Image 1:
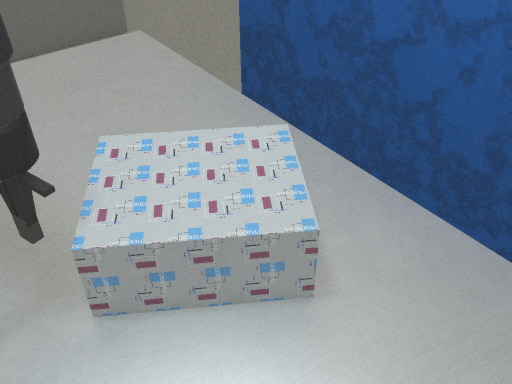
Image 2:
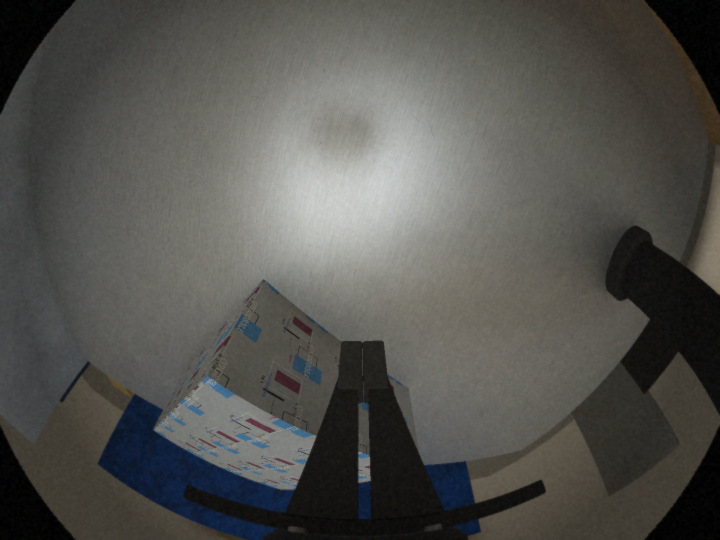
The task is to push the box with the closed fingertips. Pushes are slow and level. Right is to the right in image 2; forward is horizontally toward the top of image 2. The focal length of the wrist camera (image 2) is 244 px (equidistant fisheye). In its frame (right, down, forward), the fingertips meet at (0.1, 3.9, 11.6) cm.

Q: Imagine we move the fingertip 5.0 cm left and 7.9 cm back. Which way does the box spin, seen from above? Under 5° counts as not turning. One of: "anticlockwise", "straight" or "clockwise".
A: straight
